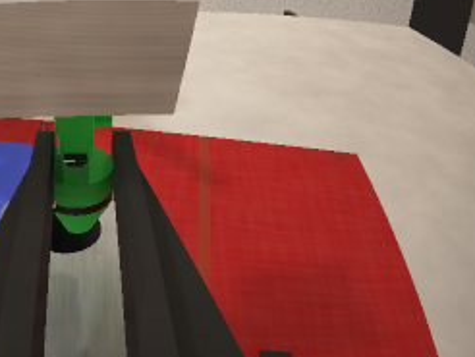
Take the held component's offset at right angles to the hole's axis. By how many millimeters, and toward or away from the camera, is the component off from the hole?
7.2 mm toward the camera.
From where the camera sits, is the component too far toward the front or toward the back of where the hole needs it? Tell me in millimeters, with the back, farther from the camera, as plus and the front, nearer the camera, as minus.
-7.2 mm
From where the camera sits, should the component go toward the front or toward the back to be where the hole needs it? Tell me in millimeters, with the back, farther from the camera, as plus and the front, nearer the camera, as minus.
+7.2 mm
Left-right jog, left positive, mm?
3.0 mm
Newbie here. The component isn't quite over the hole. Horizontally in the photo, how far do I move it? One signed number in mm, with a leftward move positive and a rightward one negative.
+3.0 mm
